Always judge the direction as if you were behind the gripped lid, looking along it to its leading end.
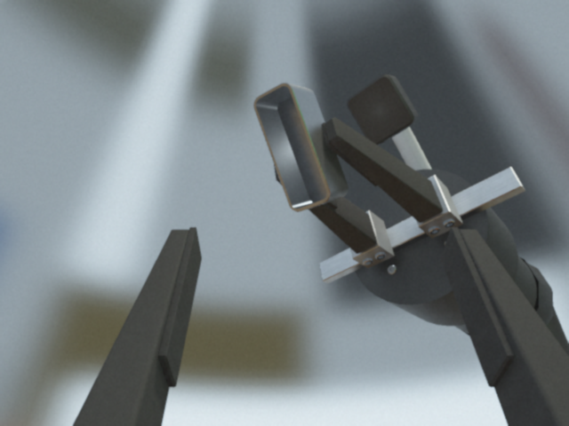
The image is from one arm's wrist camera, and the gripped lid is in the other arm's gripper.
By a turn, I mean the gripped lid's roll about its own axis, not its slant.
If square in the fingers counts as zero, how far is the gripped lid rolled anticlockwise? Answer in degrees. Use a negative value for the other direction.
+9.1
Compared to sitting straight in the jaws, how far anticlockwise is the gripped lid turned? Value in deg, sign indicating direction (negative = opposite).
+9.1
